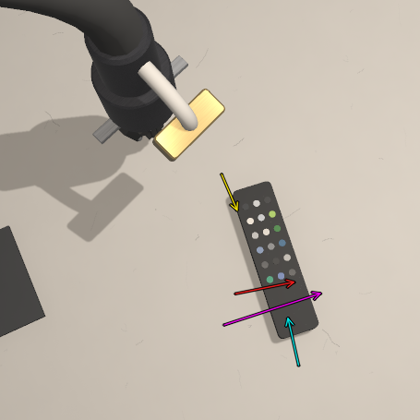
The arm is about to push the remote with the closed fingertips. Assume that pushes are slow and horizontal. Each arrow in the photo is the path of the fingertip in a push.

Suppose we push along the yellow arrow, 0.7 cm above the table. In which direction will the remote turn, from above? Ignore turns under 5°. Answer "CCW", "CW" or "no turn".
no turn
